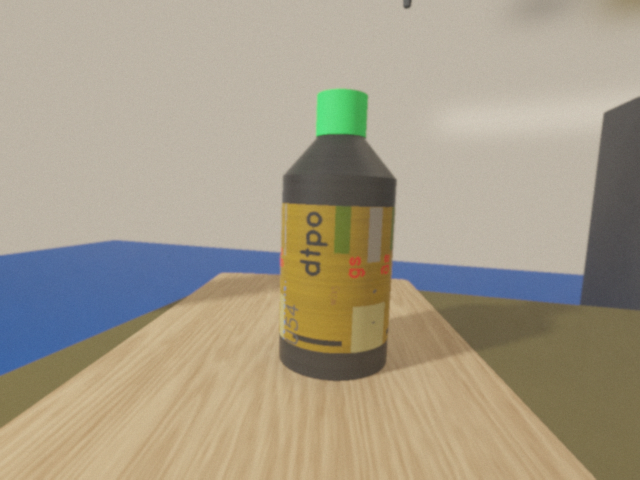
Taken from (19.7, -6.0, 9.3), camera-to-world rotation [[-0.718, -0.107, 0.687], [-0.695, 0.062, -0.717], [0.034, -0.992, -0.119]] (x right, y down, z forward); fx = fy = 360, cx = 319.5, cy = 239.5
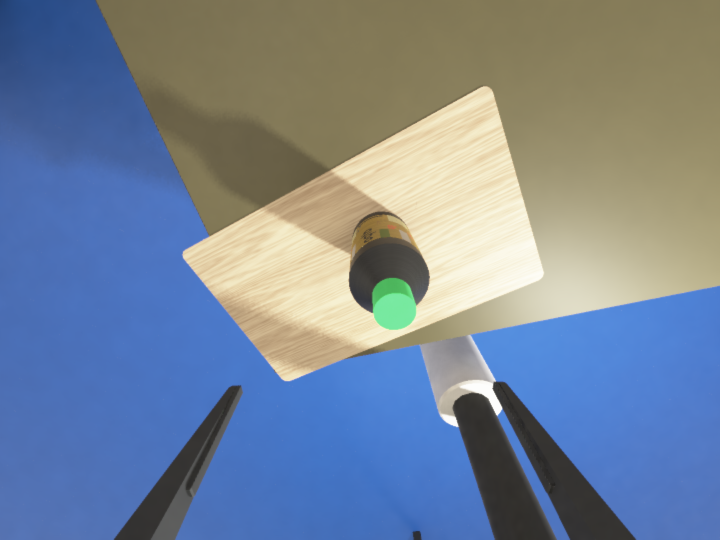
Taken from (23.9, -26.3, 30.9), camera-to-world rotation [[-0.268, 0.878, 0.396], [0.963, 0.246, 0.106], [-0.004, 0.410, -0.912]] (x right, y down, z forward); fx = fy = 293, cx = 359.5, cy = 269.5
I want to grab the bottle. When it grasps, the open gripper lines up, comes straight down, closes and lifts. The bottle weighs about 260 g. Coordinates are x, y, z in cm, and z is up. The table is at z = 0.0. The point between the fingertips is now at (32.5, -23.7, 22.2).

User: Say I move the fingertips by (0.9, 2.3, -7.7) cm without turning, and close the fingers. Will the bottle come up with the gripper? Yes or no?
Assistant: Yes

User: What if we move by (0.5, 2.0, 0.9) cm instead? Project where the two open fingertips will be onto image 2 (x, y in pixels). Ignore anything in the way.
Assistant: (285, 426) and (546, 422)

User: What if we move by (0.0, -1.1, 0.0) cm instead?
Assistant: (215, 383) and (467, 379)

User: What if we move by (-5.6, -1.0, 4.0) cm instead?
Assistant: (147, 330) and (659, 321)

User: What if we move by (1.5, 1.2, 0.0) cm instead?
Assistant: (267, 419) and (502, 416)
